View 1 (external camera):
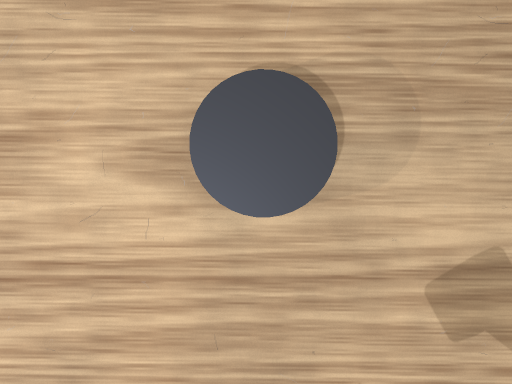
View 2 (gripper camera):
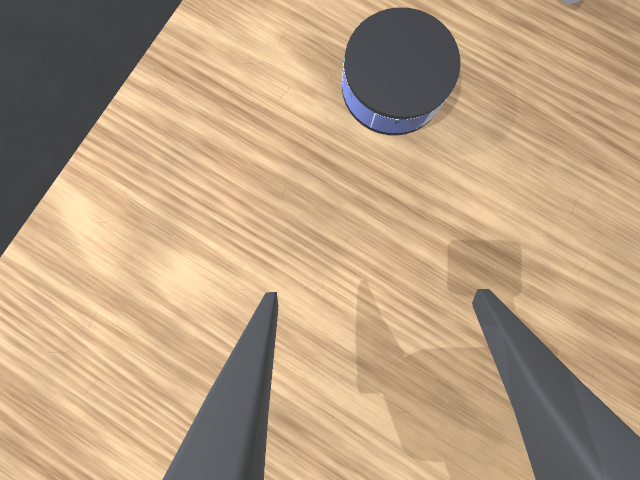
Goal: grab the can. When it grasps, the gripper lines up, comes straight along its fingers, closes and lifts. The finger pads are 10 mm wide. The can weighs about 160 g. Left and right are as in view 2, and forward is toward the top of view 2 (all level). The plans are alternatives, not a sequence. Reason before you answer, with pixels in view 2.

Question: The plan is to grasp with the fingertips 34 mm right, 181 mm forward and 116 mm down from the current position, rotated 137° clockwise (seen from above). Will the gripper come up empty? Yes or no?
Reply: Open fingertips: (357, 80) and (428, 15)
Their height above the table: 27 mm
Way in: a finger hits the can at (345, 62).
Answer: Yes

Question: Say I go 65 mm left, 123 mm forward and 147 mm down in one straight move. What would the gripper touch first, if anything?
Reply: Path of the gripper's tip: (376, 297) to (267, 138)
Height above the table: 143 mm to -4 mm
After 193 mm, a finger hits the table at (223, 147).
Answer: The table

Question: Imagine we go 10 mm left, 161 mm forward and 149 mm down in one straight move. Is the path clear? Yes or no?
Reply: Path of the gripper's tip: (376, 297) to (334, 95)
Height above the table: 143 mm to -6 mm
After 164 mm, a finger hits the can at (396, 115).
Answer: No
